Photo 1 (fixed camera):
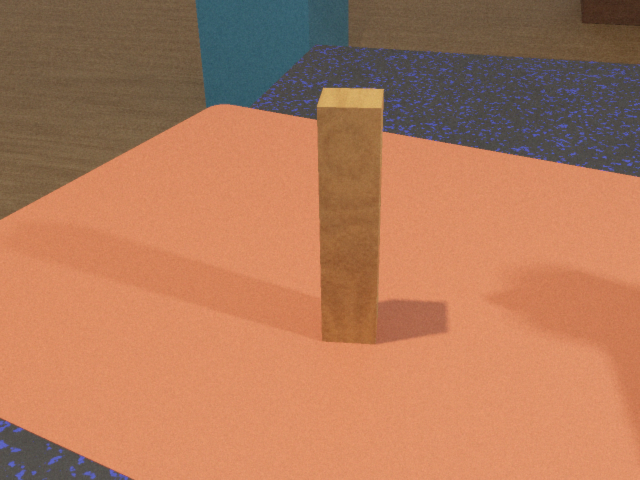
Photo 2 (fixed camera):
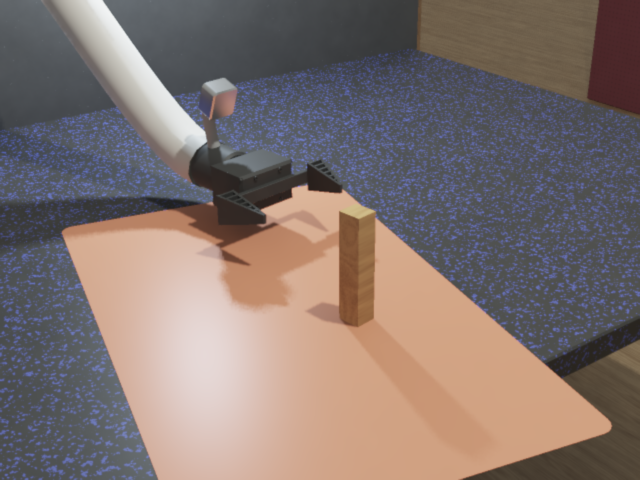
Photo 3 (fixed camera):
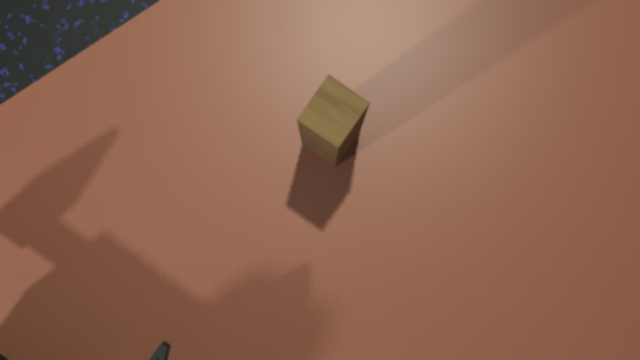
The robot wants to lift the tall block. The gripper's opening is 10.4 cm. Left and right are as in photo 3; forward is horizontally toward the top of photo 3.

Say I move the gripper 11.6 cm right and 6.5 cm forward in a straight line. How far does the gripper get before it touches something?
All the way
